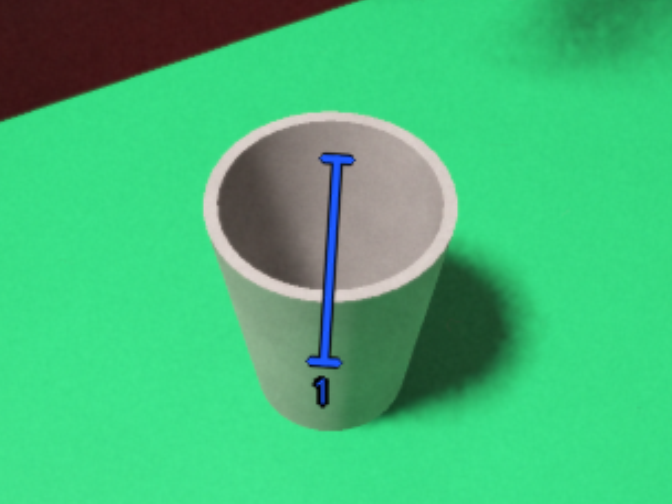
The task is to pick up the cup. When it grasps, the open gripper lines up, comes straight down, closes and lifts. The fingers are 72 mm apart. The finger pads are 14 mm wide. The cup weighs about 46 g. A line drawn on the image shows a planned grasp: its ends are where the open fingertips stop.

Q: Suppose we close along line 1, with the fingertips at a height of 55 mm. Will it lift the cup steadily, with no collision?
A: Yes.
